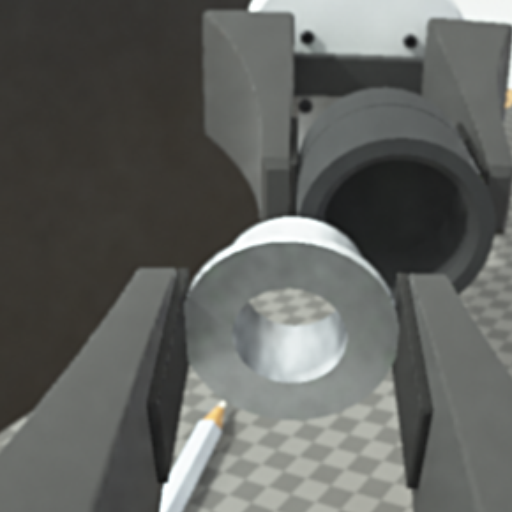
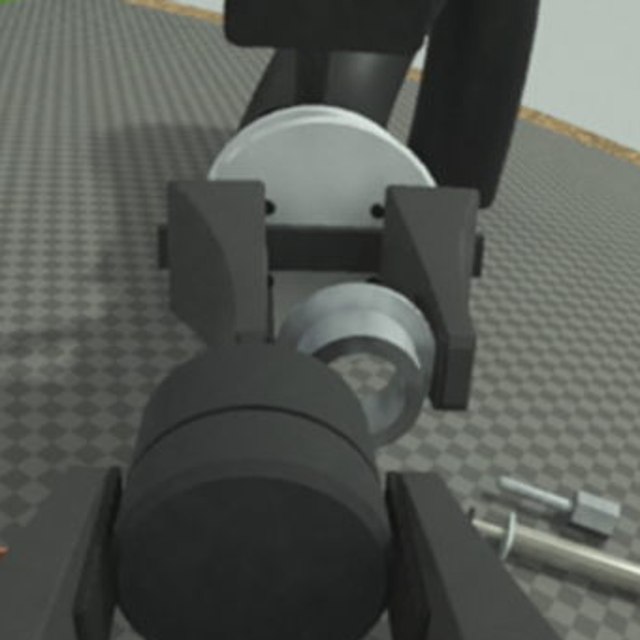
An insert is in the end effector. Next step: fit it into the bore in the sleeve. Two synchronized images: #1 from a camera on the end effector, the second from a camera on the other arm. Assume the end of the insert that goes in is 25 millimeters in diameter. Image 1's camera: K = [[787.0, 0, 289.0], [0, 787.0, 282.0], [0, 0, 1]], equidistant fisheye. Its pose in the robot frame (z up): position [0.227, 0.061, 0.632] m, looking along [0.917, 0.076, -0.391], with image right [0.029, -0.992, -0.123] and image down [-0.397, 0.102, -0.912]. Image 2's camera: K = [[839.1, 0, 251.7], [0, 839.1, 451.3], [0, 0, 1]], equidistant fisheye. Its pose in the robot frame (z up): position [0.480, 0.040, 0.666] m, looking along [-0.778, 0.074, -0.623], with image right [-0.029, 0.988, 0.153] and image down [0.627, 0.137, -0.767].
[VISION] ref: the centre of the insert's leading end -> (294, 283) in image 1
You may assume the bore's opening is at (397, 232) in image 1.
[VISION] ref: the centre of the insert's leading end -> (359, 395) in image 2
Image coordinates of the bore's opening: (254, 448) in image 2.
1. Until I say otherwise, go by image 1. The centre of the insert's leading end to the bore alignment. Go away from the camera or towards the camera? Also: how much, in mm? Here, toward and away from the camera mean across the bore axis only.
Away, 2.7 mm
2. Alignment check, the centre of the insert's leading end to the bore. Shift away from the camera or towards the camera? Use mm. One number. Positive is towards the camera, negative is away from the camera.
-2.7
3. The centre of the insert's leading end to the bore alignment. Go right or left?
Right
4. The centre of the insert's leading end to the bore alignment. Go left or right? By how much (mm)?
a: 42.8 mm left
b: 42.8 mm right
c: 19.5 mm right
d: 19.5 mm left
c
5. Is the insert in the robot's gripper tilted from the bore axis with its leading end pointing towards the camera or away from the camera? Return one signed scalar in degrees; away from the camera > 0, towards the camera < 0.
-1
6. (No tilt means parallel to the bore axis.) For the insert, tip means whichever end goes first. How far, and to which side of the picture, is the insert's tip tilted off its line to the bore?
2° to the right
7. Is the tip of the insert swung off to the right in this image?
Yes.
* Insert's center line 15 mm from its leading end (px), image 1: (289, 333)
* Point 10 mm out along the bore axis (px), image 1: (403, 257)
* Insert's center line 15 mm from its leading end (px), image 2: (354, 362)
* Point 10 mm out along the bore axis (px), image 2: (254, 418)
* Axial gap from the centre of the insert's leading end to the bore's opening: 19.9 mm
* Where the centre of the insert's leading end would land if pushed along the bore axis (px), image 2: (371, 452)
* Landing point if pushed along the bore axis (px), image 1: (295, 231)
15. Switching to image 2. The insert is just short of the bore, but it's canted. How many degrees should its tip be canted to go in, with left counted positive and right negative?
-2°
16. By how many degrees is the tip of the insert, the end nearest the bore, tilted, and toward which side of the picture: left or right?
2° to the left
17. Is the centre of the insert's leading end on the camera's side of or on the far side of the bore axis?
Far side
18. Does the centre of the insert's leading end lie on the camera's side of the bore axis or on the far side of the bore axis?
Far side
